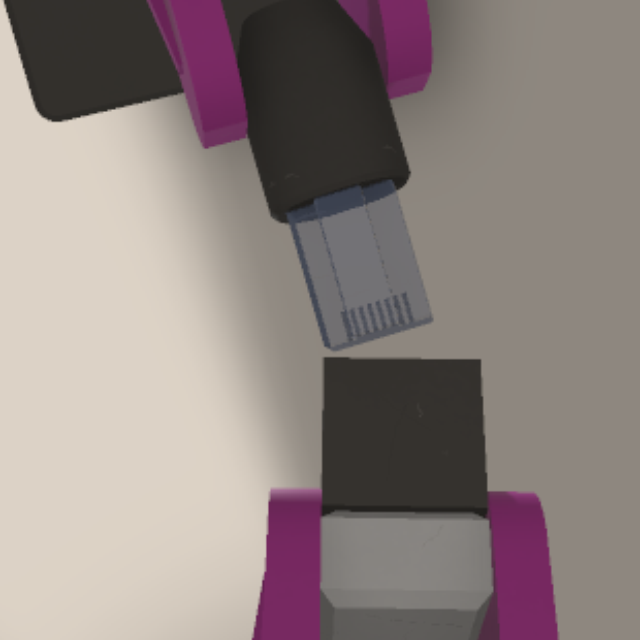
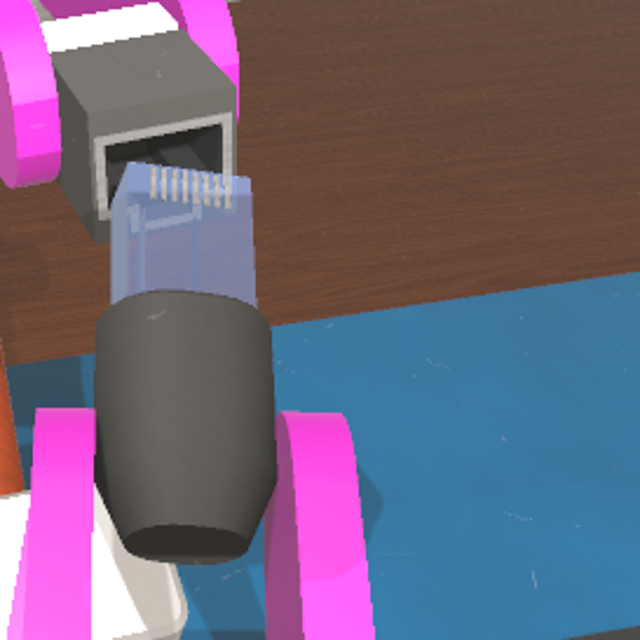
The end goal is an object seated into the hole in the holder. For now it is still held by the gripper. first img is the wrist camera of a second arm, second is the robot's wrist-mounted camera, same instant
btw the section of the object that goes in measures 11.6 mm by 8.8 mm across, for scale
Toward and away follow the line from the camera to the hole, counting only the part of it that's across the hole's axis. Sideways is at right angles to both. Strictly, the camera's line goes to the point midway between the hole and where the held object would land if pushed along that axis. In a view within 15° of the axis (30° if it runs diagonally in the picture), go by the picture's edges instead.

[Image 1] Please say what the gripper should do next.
Tilt the object's tail end 15 degrees to the right and 28 degrees further from the camera, pivoting on its leading end. Twist it 12 degrees anticlockwise, as seen from its tail end. Move the object 1.7 mm to the right and 2.3 mm nearer to the camera. Then guide it straight in.
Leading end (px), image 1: [380, 335]
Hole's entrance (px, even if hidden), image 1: [397, 397]
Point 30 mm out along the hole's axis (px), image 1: [393, 170]
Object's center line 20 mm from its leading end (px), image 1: [329, 156]
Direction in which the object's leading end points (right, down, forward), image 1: [0.28, 0.96, -0.02]
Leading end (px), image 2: [180, 188]
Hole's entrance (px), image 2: [164, 166]
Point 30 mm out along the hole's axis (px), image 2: [279, 319]
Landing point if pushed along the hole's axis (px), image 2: [149, 147]
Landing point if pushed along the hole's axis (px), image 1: [381, 409]
